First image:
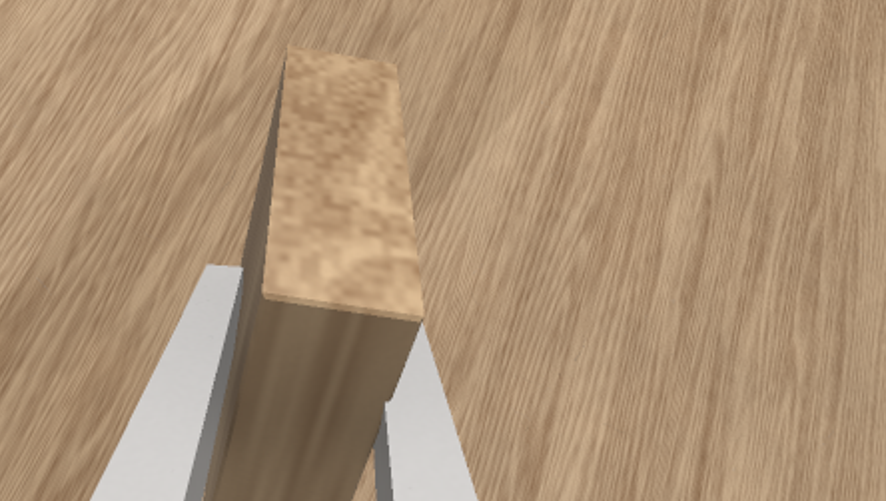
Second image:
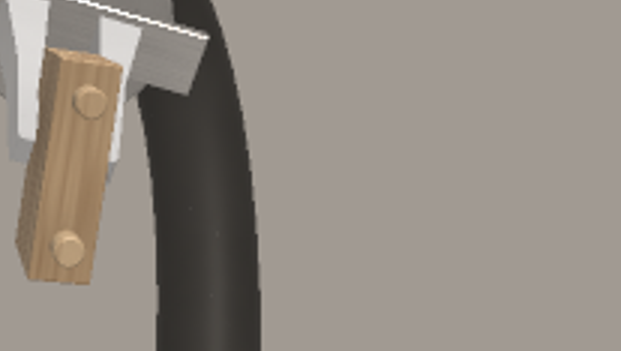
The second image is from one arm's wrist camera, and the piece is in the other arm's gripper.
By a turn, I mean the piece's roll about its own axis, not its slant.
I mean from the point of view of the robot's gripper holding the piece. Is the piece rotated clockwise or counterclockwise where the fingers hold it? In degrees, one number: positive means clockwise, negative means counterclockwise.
8
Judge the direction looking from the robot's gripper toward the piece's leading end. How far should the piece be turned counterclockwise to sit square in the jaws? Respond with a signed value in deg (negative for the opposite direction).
8
